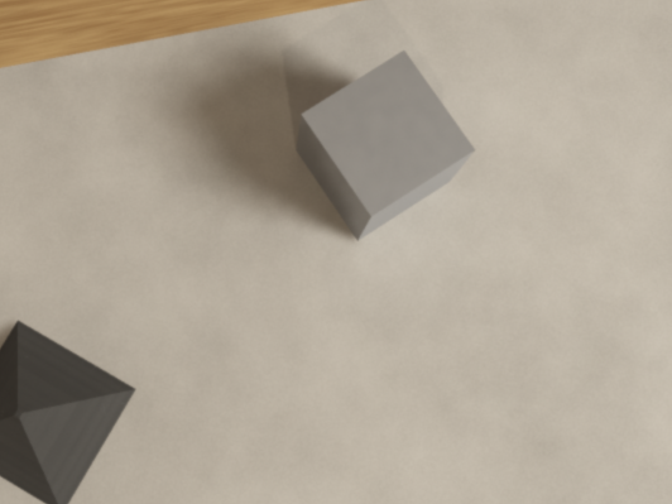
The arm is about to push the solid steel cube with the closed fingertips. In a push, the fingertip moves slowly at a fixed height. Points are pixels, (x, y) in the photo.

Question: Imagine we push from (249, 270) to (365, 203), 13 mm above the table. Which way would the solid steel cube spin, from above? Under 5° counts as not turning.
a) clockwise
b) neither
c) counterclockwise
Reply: c
